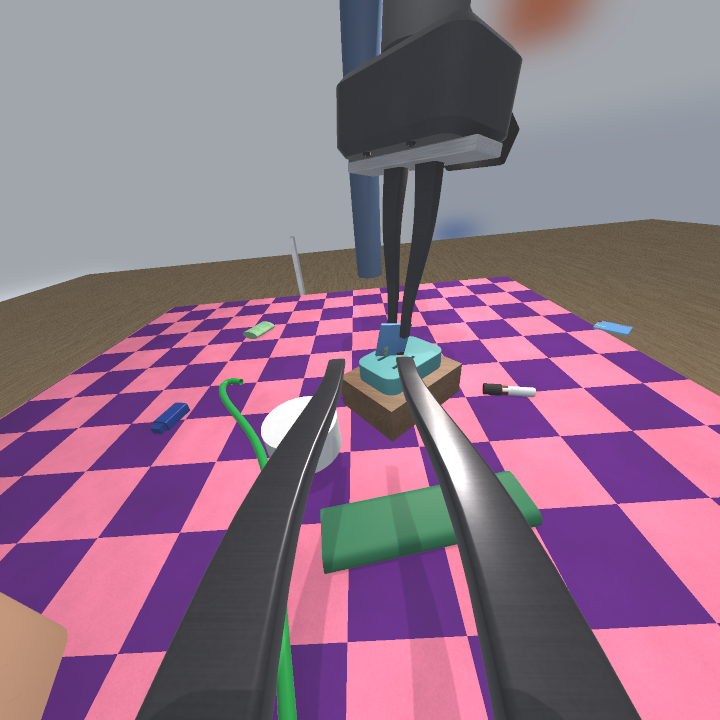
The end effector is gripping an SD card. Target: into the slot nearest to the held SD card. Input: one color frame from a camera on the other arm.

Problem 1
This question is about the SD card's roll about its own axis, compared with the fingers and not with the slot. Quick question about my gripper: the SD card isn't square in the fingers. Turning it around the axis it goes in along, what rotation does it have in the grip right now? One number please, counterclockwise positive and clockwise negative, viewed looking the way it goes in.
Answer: -30°
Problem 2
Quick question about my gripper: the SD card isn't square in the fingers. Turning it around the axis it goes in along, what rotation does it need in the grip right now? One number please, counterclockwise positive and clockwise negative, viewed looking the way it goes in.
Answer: 30°
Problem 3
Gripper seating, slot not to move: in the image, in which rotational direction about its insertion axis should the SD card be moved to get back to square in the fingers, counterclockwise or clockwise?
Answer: Counterclockwise
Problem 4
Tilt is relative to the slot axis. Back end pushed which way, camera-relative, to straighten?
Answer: Away from the camera.
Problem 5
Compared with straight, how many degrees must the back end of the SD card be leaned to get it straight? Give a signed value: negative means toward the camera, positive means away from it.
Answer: +13°
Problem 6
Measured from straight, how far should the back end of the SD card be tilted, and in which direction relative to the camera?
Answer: 13°, away from the camera
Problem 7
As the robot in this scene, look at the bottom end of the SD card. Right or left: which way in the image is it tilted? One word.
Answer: left
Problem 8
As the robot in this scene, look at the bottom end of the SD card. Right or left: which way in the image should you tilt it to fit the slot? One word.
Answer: right
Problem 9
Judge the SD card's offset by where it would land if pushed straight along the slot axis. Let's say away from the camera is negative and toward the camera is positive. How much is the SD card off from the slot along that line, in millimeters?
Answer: +3.3 mm
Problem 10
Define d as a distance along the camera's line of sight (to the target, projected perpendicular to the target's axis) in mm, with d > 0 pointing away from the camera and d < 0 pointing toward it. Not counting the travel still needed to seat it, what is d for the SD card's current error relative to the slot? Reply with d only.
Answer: -3.3
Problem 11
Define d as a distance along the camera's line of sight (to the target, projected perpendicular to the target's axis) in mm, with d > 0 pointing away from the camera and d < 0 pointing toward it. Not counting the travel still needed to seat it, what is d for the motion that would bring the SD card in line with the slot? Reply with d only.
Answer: 3.3
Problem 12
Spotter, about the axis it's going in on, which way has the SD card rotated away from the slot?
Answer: Clockwise
